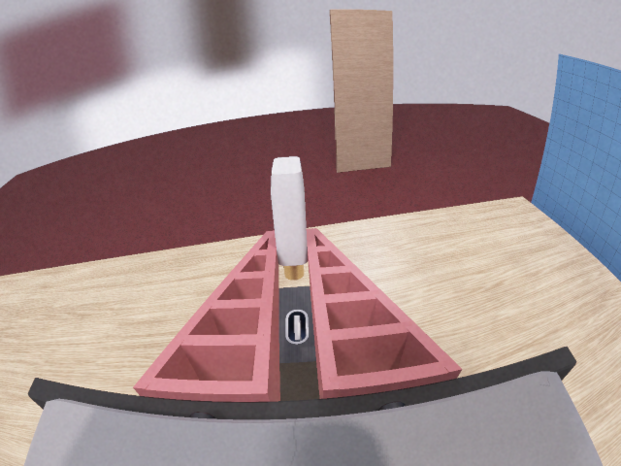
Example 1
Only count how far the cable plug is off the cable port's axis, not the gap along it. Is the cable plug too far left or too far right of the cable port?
right
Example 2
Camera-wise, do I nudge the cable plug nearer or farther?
nearer
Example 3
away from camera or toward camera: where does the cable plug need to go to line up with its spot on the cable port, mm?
toward camera, 3.9 mm
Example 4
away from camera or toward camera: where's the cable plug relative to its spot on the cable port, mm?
away from camera, 3.9 mm
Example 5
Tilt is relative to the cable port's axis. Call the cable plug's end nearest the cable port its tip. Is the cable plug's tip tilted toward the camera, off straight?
Yes.
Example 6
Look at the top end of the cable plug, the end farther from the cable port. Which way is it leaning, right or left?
Right
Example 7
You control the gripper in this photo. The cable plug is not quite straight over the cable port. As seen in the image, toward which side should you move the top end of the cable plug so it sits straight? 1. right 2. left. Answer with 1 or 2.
2
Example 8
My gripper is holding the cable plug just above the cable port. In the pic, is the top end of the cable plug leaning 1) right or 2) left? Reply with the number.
1
